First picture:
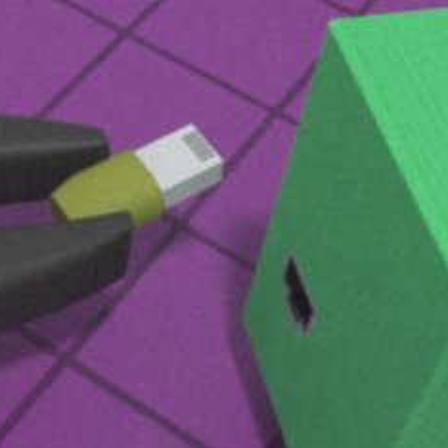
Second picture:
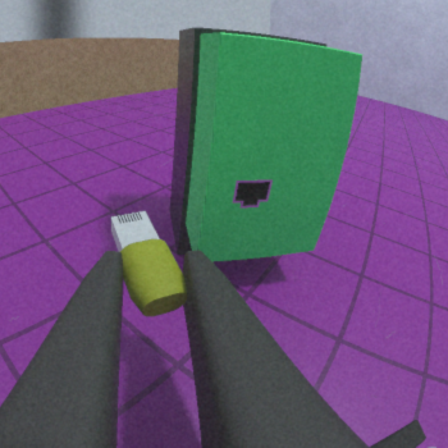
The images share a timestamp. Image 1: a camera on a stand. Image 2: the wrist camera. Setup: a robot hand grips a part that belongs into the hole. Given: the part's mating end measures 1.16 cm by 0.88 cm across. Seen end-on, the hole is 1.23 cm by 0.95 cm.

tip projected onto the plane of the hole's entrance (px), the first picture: (222, 150)
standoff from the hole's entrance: 3.4 mm
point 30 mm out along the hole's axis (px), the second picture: (288, 245)
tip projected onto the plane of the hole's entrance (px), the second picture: (128, 215)
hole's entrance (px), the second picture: (252, 191)
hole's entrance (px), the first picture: (298, 294)
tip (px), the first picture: (207, 151)
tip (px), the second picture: (128, 220)

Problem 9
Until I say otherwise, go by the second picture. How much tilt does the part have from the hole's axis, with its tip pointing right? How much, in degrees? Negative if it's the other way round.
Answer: -14

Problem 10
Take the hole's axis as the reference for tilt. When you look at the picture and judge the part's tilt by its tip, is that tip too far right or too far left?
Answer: The tip is too far left.
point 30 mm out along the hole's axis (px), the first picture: (138, 316)
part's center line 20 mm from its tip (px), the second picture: (147, 265)
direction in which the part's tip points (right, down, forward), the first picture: [0.87, -0.42, 0.26]

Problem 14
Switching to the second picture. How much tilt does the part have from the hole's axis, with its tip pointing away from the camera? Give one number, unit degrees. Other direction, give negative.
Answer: -13

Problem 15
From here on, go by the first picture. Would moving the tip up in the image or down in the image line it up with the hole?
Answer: down

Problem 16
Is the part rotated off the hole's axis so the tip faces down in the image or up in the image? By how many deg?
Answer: 19° up
